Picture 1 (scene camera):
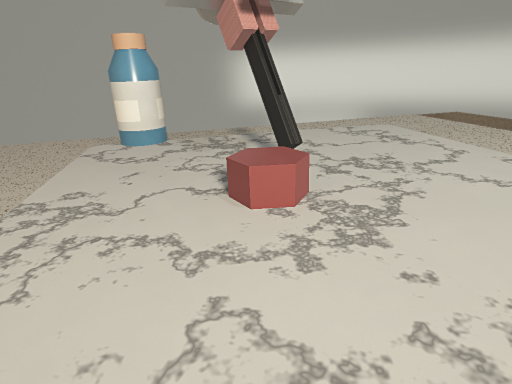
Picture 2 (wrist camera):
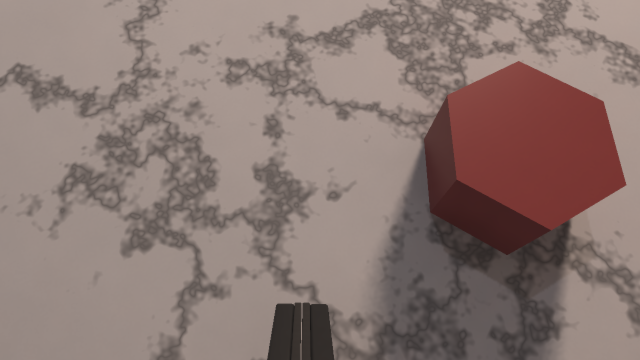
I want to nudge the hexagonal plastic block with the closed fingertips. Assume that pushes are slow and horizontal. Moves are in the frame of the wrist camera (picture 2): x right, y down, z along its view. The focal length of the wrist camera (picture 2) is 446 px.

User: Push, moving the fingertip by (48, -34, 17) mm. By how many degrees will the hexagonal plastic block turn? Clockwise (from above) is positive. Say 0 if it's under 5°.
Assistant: 0
